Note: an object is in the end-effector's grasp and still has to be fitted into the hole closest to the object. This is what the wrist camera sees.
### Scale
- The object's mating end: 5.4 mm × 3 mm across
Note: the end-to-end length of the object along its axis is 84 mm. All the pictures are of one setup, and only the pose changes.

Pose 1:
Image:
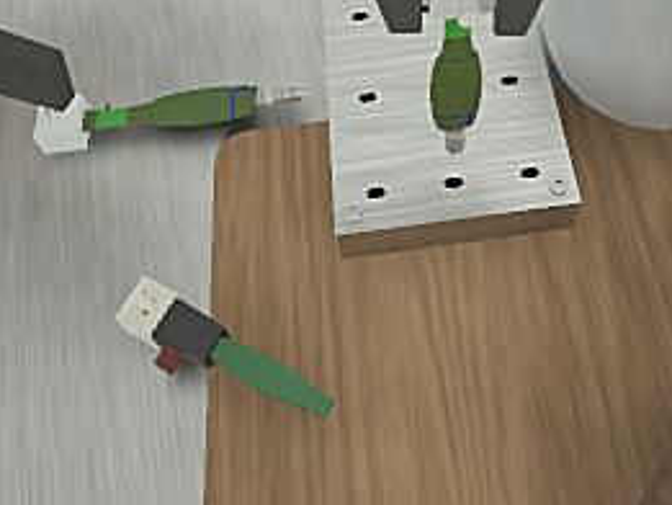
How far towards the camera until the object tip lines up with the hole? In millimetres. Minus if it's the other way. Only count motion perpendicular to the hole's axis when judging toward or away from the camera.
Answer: +4.0

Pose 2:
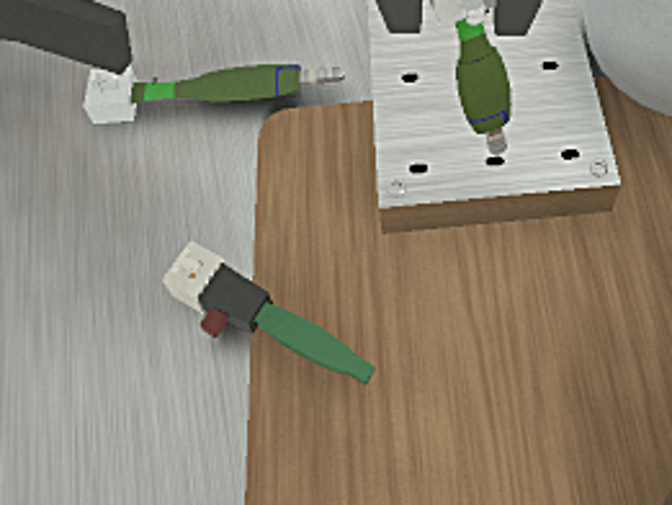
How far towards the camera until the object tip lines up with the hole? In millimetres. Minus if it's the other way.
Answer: -3.6
